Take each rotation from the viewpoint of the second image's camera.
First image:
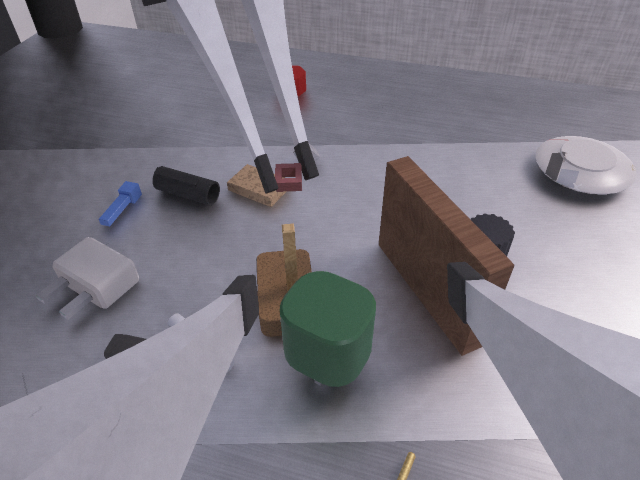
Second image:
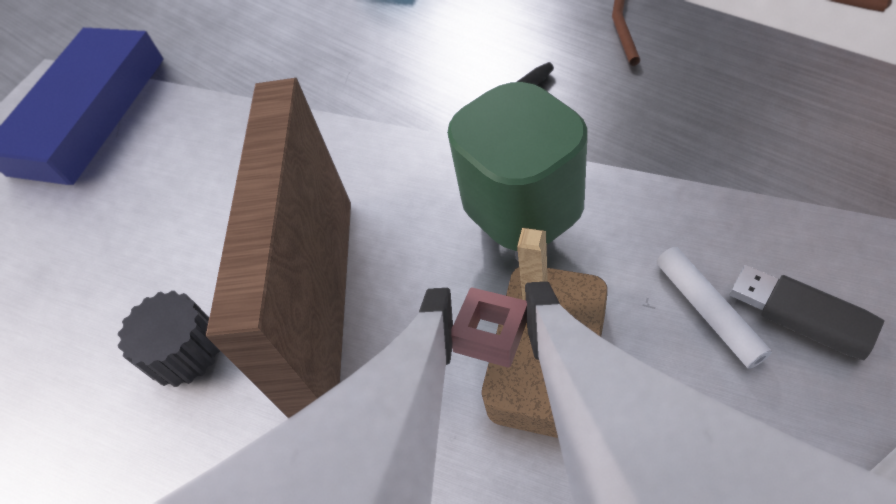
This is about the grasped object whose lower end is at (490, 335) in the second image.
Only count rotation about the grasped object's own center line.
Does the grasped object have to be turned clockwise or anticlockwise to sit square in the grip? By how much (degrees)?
22° anticlockwise
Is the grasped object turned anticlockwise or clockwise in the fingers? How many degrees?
22° clockwise
